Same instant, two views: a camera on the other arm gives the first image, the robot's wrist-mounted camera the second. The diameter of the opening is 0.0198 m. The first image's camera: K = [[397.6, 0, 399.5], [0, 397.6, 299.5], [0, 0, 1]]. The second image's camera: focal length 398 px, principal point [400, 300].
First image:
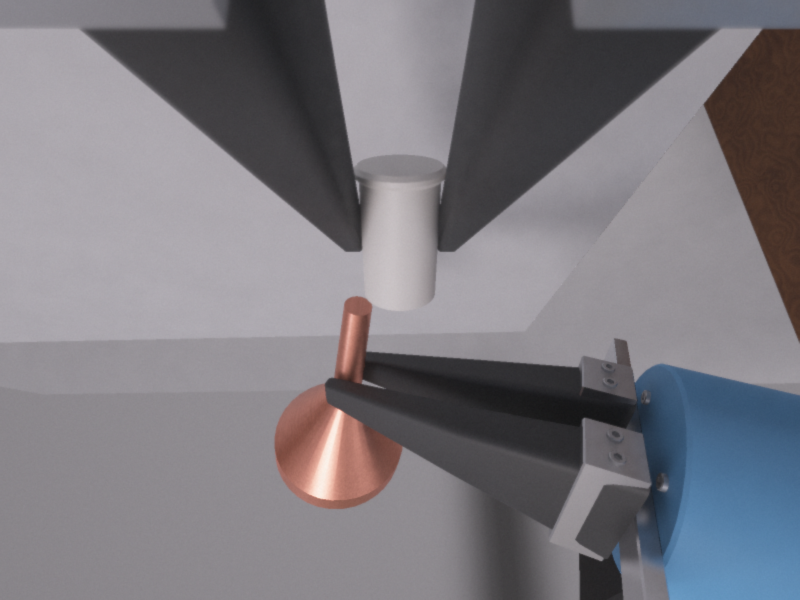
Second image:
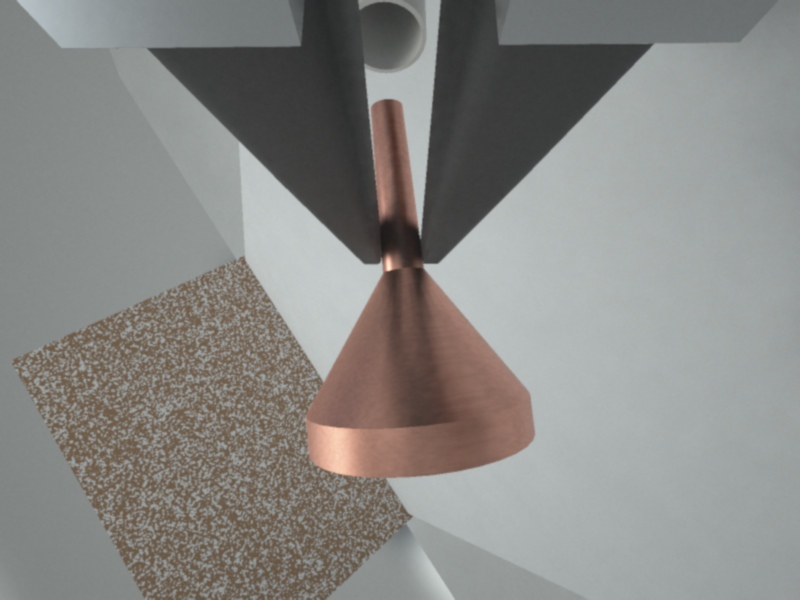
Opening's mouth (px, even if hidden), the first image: [400, 291]
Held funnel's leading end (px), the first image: [358, 305]
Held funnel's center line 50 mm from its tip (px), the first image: [346, 390]
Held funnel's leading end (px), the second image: [386, 108]
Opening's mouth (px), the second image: [385, 38]
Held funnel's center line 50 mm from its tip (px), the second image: [403, 273]
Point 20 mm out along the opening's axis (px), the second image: [384, 99]
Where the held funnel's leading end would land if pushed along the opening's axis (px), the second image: [386, 84]
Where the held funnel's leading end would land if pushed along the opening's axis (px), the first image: [356, 282]
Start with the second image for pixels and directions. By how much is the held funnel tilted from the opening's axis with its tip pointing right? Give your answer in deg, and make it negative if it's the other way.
-6
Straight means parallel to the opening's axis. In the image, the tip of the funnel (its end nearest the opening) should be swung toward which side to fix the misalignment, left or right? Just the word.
right
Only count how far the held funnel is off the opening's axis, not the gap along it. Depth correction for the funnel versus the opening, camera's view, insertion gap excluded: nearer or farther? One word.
nearer
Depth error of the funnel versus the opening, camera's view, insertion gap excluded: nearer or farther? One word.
farther
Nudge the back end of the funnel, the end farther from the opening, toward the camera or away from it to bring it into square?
Toward the camera
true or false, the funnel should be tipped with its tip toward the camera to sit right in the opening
false
